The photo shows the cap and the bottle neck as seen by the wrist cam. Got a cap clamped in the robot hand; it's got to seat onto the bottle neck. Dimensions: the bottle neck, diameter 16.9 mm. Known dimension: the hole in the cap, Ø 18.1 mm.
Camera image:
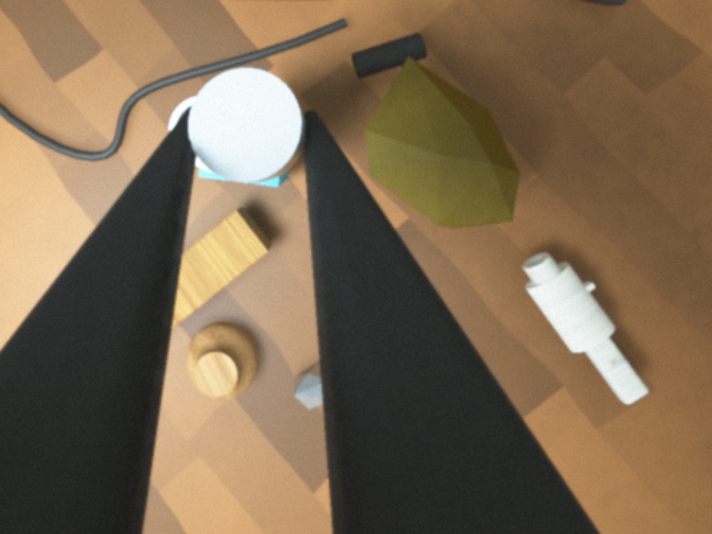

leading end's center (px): [255, 132]
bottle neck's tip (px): [201, 129]
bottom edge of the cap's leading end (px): [255, 182]
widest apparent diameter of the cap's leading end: 100 px
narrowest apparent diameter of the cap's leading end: 98 px
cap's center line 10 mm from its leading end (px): [247, 126]

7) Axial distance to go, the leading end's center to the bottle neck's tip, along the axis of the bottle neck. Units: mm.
Hard to tell when looking along the axis: roughly 10 to 24 mm. A side view would settle it.
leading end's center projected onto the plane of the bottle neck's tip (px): [261, 135]

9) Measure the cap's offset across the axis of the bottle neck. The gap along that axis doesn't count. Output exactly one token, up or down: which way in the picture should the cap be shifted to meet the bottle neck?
up

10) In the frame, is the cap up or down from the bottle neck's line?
It's down from the line in the frame.

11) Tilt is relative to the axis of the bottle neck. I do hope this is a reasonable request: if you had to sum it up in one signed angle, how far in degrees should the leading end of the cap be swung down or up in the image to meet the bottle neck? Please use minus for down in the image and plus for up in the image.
+2.7°
